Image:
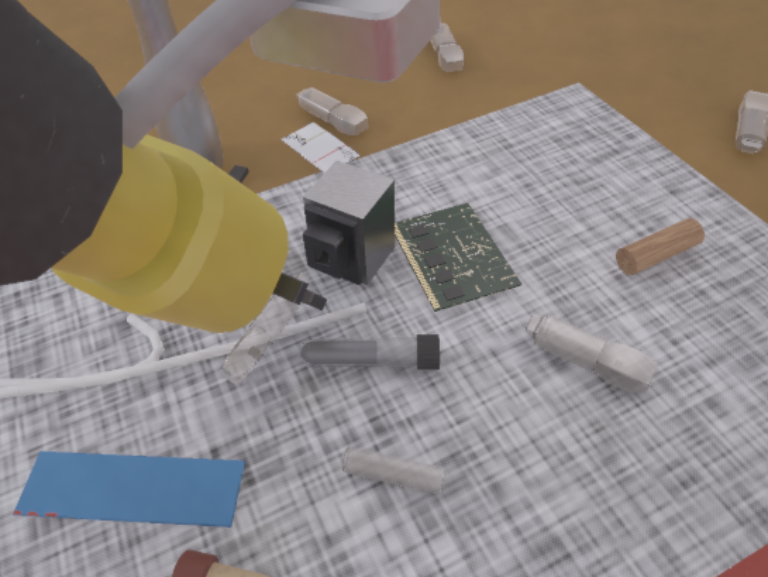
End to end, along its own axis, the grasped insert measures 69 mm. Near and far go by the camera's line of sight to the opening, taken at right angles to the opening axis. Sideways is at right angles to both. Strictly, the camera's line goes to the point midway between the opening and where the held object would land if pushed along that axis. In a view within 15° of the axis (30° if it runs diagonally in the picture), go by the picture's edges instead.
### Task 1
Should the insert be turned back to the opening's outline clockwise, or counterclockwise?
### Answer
counterclockwise
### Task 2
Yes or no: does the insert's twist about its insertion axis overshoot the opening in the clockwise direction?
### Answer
Yes
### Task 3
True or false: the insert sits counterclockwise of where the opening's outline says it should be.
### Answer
False.
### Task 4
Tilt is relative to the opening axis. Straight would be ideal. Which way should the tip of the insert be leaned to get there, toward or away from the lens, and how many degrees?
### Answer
Away from the lens, 4.7°
